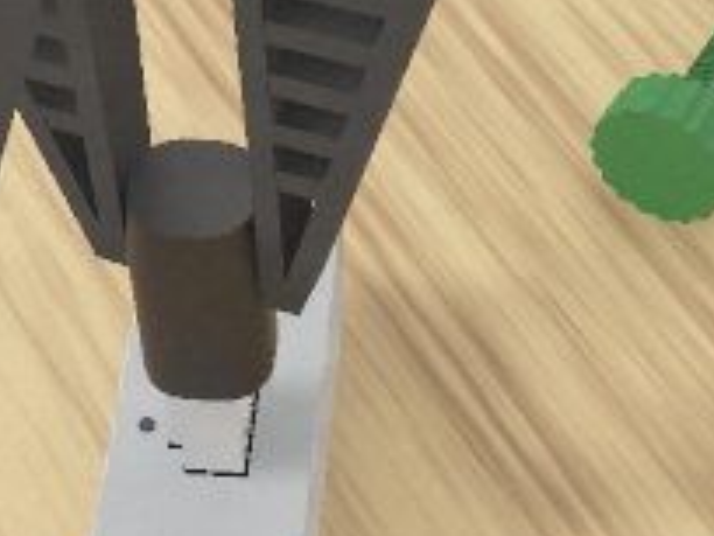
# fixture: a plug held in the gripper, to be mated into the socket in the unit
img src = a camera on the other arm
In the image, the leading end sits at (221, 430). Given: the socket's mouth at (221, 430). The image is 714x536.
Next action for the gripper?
It's lined up and straight, so guide it straight in.
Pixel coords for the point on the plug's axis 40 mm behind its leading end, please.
(194, 196)
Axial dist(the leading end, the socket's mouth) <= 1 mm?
yes
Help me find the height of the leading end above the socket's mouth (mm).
0.2 mm
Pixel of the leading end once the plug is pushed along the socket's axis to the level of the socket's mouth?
(221, 430)
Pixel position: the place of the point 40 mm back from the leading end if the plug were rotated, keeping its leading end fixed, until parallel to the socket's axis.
(195, 196)
